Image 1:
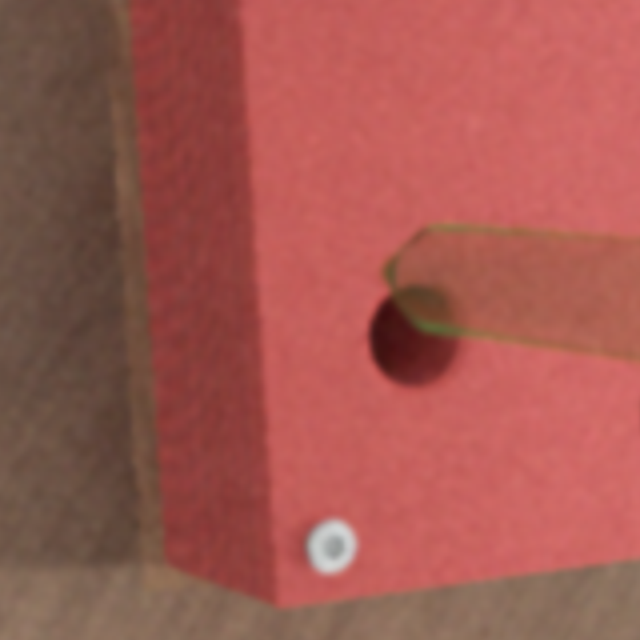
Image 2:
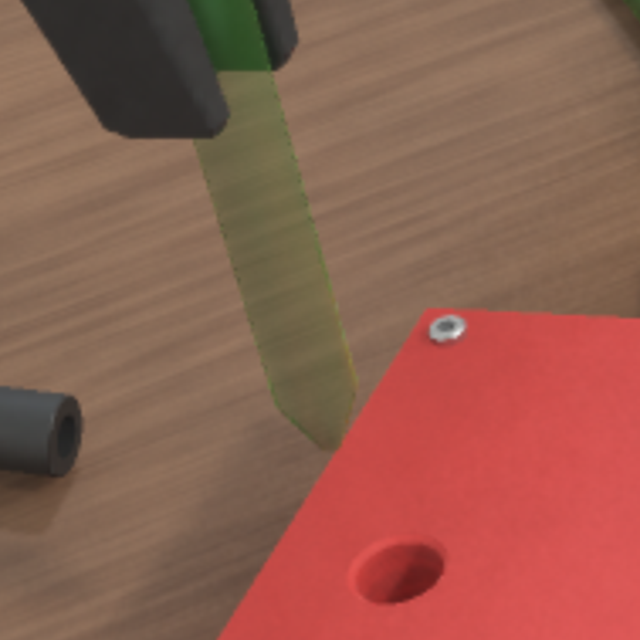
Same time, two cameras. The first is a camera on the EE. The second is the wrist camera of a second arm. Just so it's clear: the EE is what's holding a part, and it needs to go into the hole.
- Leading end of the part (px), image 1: (390, 271)
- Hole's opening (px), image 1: (417, 336)
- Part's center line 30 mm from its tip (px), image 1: (585, 293)
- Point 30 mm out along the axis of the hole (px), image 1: (575, 345)
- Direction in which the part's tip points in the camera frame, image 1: [-0.47, -0.08, 0.88]
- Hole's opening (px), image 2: (397, 568)
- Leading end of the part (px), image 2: (331, 445)
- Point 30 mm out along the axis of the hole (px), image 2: (329, 362)
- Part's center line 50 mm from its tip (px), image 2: (229, 95)
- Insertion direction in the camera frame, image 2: [0.23, 0.78, 0.58]
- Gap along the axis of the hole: 11.8 mm
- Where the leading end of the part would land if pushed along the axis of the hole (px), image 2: (357, 521)
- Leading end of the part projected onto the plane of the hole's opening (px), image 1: (337, 272)

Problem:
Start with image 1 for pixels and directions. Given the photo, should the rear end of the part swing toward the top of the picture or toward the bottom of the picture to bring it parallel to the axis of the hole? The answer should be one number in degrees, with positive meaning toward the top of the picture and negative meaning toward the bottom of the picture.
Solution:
3

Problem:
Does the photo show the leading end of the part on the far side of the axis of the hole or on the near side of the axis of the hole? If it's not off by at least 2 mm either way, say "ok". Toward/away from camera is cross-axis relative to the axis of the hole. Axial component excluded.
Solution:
Near side

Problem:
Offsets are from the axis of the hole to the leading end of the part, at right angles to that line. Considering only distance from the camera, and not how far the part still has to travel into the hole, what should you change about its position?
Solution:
Move it farther from the camera

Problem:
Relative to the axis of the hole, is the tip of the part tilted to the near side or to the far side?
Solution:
Near side

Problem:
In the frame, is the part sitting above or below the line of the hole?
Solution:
Above

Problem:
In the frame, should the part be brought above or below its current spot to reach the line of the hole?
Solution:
Below

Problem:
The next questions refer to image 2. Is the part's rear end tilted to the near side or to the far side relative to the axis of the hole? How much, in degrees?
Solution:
Near side, 6 deg
